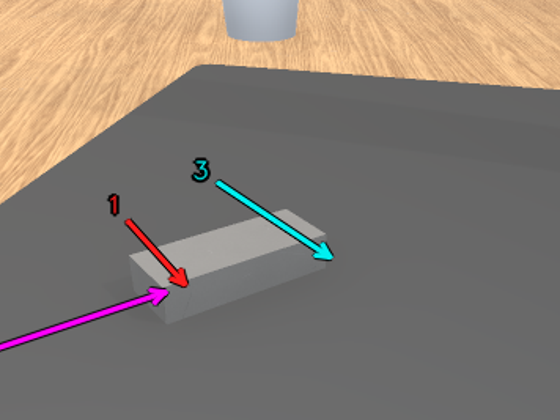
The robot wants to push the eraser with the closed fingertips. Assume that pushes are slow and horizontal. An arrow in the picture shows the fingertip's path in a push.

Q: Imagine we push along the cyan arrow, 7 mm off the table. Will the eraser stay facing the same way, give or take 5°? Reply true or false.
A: false
